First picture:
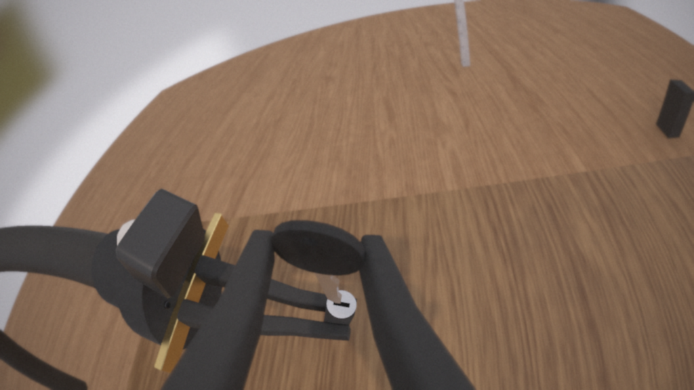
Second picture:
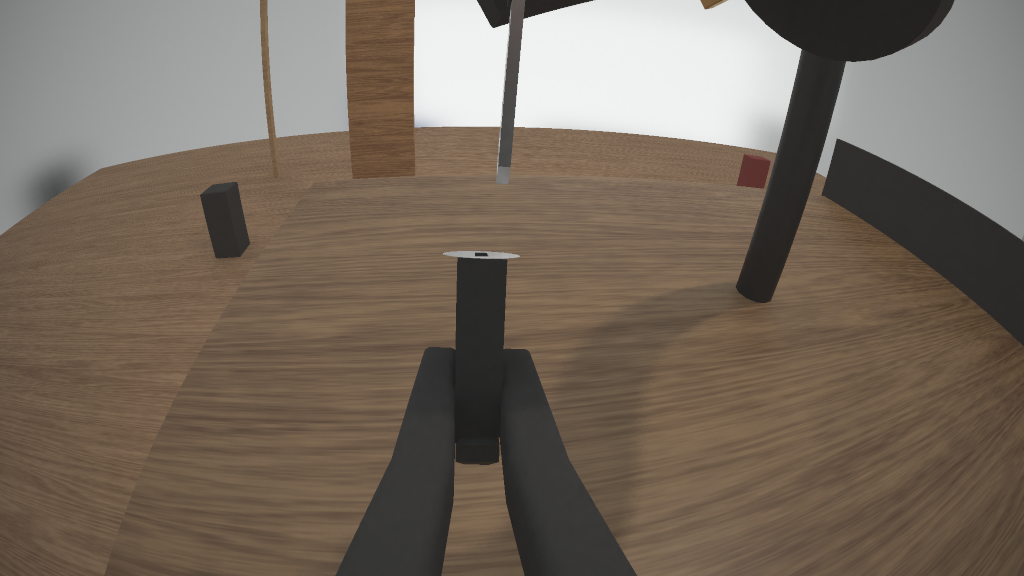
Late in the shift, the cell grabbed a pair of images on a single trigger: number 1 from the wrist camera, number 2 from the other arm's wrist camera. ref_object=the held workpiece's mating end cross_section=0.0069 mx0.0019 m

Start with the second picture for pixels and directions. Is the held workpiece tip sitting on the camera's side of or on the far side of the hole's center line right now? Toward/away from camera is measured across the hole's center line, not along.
Camera's side

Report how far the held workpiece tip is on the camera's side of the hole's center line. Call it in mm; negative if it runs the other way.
1.9

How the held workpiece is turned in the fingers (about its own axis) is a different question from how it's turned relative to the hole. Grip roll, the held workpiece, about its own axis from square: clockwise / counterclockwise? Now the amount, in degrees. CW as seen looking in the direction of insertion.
12° clockwise

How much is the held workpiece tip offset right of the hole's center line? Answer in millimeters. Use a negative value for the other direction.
2.9

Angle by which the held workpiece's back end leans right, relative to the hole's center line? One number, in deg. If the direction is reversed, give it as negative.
2

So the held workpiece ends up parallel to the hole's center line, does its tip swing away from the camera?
No

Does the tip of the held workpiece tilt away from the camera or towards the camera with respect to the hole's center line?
Away
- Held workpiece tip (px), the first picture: (338, 300)
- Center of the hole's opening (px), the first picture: (341, 304)
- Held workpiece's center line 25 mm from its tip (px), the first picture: (327, 276)
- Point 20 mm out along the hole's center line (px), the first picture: (346, 288)
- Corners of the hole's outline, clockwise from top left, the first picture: (333, 300), (350, 303), (349, 307), (333, 304)
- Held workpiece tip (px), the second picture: (501, 182)
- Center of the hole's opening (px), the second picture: (481, 254)
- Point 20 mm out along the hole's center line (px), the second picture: (486, 136)
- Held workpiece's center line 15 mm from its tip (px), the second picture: (509, 90)
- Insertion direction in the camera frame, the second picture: [-0.04, 0.99, 0.16]
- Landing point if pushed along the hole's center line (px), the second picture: (498, 256)
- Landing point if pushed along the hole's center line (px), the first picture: (335, 309)

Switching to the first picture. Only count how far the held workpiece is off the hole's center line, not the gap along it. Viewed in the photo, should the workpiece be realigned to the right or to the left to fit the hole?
Right

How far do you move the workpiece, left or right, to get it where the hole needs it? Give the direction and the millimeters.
1.7 mm right
